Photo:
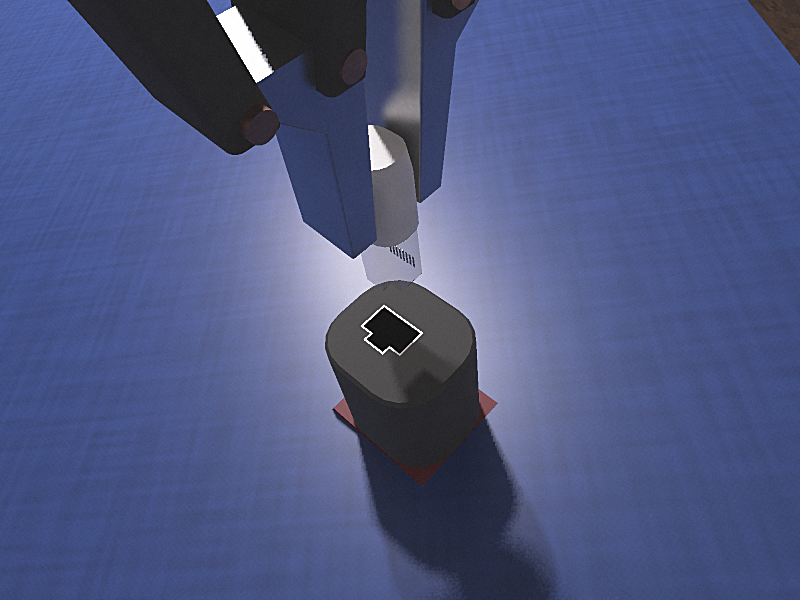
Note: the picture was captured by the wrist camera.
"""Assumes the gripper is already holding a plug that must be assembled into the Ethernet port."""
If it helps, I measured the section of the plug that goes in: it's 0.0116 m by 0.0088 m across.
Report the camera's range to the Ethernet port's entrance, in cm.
14.6 cm

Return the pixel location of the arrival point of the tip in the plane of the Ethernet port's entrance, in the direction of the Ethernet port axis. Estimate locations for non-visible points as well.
[401, 311]

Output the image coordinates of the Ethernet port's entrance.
[391, 329]

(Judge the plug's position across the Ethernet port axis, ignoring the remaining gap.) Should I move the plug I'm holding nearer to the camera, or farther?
I should move it nearer.

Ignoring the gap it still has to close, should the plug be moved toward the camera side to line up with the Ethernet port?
Yes

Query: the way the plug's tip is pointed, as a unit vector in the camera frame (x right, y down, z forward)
[0.10, 0.59, 0.80]

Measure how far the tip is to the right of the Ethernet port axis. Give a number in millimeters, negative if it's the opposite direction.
+3

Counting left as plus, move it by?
3 mm

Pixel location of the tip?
[392, 270]
